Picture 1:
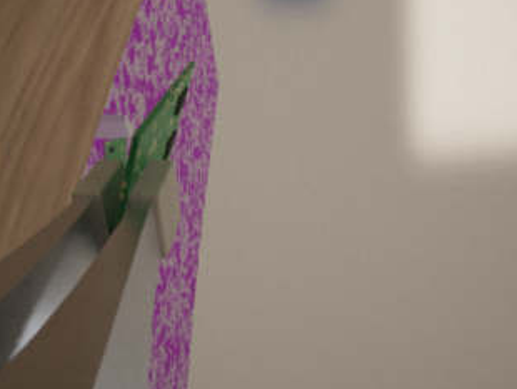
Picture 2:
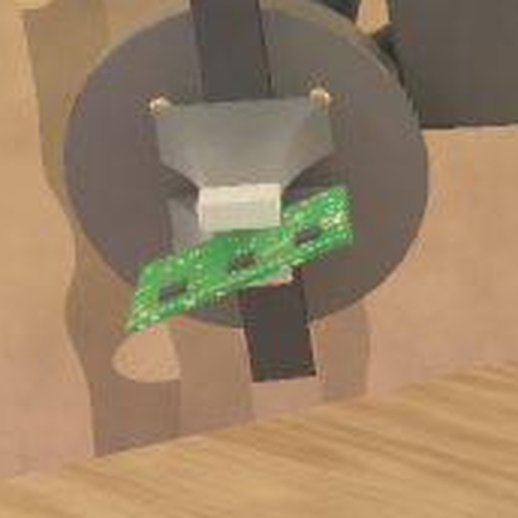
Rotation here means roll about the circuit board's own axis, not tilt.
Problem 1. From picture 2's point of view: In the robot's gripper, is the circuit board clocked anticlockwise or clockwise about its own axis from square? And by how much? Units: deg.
anticlockwise, 19 deg
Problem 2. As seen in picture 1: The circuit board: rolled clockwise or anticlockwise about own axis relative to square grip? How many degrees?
clockwise, 19 deg
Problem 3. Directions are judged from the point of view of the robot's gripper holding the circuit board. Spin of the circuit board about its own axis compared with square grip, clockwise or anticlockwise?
clockwise
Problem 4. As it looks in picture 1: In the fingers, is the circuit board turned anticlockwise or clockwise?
clockwise
